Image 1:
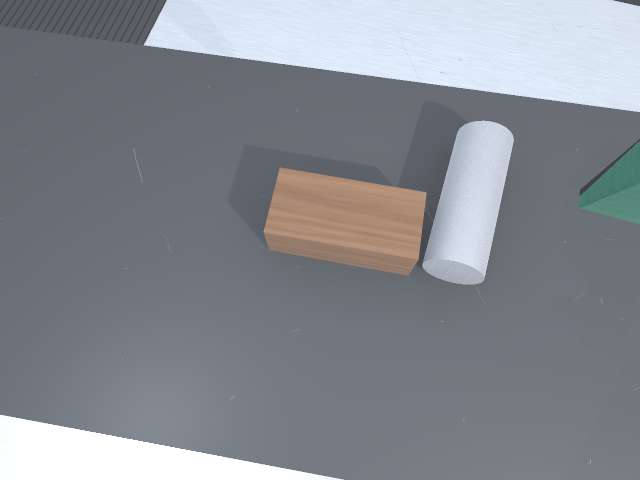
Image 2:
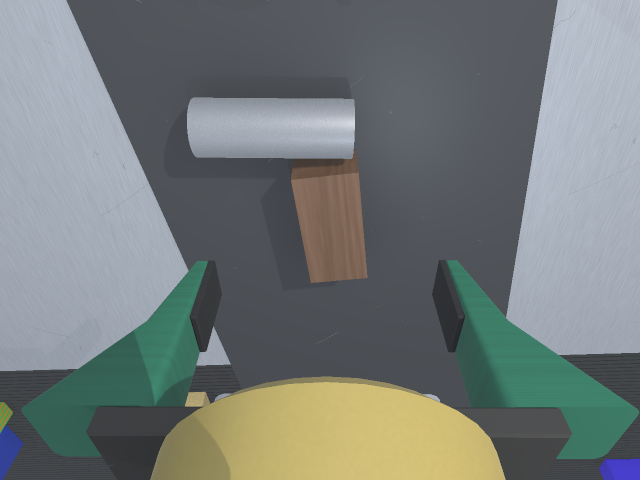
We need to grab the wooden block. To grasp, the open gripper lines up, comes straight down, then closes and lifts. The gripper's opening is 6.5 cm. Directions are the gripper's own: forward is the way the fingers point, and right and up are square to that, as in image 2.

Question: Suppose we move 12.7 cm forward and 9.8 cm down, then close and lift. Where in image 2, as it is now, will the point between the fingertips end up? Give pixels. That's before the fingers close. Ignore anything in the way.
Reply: [327, 258]

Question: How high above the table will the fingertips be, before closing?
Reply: 1.5 cm

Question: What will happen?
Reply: It's held firmly, and lifts cleanly.

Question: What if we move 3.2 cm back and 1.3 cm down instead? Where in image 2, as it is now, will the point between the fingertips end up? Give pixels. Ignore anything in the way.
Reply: [326, 399]

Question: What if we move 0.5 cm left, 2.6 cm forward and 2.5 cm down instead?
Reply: [314, 279]

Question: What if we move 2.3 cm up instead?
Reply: [327, 212]

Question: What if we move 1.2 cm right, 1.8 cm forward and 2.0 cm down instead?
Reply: [358, 285]

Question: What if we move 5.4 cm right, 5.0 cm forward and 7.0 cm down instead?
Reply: [437, 313]

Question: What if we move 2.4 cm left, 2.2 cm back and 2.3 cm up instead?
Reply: [222, 266]

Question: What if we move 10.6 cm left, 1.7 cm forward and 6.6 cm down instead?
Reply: [80, 364]

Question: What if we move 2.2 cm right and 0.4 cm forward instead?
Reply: [396, 267]
